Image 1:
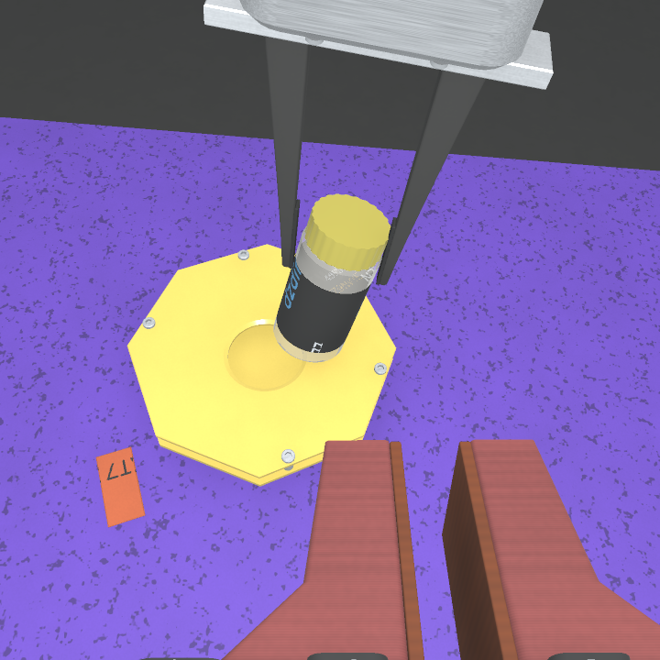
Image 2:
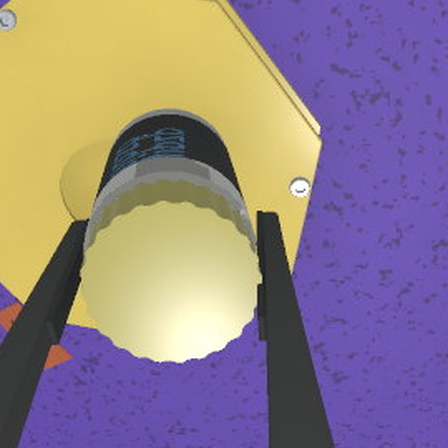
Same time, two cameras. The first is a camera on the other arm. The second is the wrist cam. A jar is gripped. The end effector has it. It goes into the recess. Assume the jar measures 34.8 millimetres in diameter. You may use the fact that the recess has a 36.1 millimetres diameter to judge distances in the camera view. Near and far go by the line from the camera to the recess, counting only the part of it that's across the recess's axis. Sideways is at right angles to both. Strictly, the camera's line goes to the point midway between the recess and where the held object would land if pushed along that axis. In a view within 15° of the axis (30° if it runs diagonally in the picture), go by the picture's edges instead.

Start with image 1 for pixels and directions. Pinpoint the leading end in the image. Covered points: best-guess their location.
(307, 336)

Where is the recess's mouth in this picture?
(265, 354)

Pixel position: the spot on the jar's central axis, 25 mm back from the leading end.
(321, 301)

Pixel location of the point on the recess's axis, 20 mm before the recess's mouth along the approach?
(264, 331)

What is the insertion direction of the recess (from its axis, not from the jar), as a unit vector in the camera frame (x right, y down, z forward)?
[-0.07, 0.54, 0.84]

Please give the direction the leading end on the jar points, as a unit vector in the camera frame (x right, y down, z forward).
[-0.27, 0.64, 0.72]

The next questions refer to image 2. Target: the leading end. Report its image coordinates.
(169, 167)

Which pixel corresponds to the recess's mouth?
(115, 196)

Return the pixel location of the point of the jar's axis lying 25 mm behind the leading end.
(169, 196)

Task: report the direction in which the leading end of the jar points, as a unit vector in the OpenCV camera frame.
[-0.17, -0.28, 0.94]

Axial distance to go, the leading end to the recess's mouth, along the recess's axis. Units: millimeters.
4 mm

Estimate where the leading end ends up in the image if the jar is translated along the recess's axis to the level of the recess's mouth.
(171, 160)

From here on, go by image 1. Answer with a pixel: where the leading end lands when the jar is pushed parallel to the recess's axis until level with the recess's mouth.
(307, 340)

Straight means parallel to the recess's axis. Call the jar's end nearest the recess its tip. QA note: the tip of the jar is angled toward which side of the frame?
Left

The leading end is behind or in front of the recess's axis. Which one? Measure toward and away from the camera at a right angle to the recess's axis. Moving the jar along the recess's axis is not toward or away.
behind

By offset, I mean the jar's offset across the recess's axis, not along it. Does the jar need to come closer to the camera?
Yes.

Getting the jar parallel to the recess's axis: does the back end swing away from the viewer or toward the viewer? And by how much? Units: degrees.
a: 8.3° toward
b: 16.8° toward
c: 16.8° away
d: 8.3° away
a

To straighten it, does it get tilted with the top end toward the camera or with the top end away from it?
Top toward
